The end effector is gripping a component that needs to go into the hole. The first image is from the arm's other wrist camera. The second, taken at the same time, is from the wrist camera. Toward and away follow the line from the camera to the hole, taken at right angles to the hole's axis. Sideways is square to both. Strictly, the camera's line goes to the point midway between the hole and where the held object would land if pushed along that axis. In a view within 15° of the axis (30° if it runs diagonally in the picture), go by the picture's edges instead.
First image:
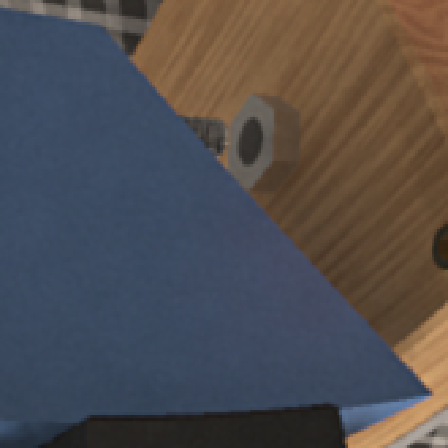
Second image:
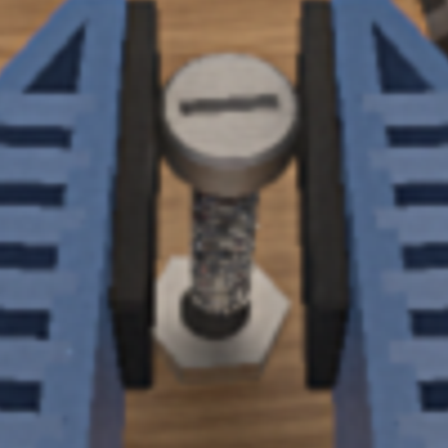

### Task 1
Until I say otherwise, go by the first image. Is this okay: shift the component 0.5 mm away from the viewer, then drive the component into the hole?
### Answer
Yes. It's already straight, so go ahead.
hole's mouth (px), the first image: (250, 141)
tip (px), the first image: (218, 139)
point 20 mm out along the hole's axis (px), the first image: (123, 127)
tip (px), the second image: (219, 288)
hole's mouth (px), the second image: (214, 309)
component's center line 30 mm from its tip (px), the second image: (228, 118)
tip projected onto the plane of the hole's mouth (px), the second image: (218, 312)
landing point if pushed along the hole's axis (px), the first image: (251, 142)
